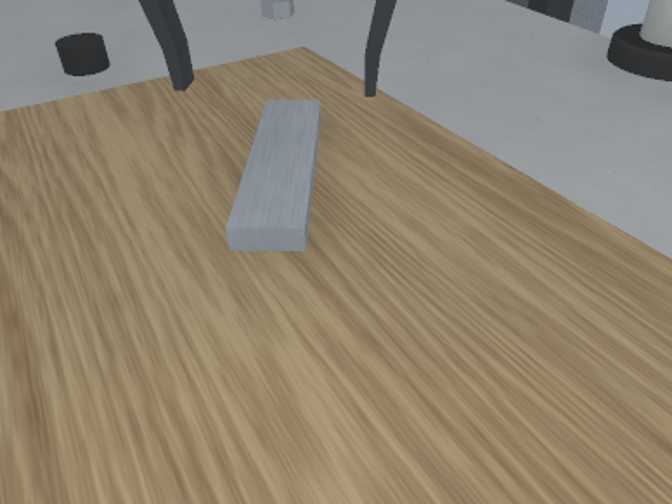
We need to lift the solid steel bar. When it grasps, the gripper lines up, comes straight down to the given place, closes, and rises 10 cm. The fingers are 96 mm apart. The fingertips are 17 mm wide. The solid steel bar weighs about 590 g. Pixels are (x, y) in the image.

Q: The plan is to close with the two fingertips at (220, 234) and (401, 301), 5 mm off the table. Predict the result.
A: A finger catches its edge, and pushes it aside.
